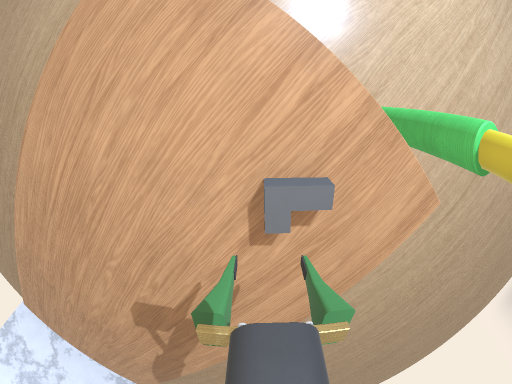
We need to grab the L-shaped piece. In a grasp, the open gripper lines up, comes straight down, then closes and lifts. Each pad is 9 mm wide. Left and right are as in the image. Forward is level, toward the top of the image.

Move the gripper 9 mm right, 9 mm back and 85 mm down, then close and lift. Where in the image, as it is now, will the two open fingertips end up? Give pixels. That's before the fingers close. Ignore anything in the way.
(251, 219) and (295, 219)

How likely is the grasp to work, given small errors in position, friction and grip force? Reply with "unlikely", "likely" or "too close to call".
likely

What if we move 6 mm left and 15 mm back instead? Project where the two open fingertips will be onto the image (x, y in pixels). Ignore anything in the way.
(231, 272) and (292, 272)
